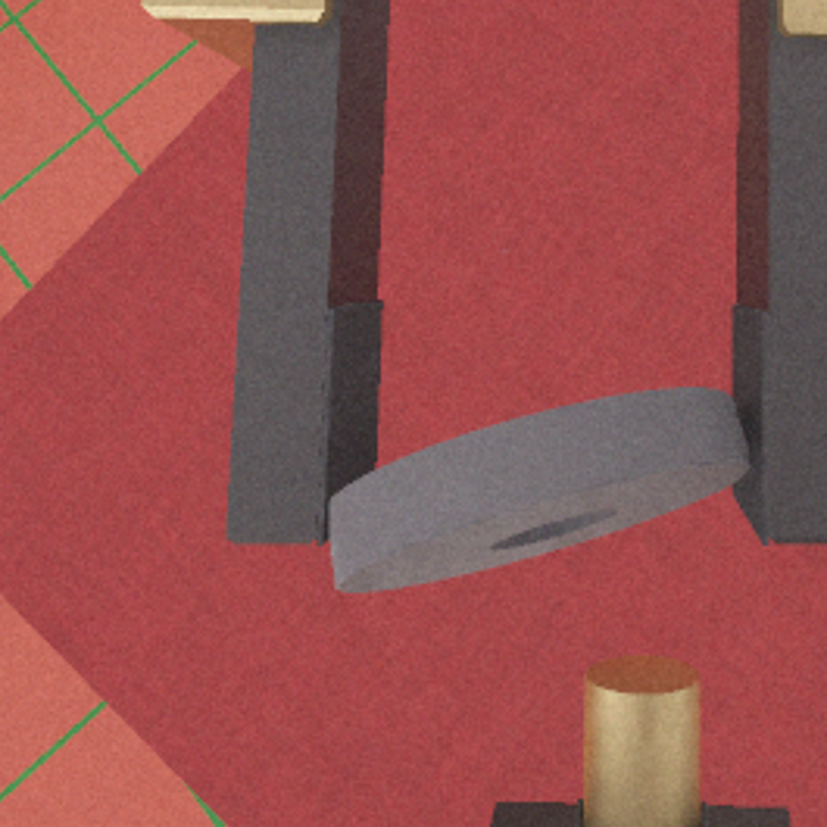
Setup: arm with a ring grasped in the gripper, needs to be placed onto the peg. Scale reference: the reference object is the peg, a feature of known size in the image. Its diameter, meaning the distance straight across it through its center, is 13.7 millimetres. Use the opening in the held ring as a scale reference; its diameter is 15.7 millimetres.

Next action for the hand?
Tilt the ring's rear end 16 degrees right and 16 degrees to the near side, pivoting on its leading end. Shift the ring 10.9 mm right and 4.3 mm to the far side. Then guide it straight on.
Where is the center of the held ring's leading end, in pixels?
(554, 530)
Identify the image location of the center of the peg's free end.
(643, 673)
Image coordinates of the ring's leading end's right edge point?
(751, 471)
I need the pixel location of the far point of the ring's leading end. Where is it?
(575, 544)
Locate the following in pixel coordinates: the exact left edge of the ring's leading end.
(342, 592)
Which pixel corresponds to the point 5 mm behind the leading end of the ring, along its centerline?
(544, 487)
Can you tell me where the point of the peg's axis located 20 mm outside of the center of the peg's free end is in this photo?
(645, 499)
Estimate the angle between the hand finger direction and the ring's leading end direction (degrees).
26 degrees
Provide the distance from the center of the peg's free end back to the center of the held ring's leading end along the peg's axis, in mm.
17.1 mm
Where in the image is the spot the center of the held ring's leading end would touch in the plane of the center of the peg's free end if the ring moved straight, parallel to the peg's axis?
(549, 686)
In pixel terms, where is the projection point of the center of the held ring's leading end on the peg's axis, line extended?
(644, 524)
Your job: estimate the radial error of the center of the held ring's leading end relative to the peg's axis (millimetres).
11.7 mm
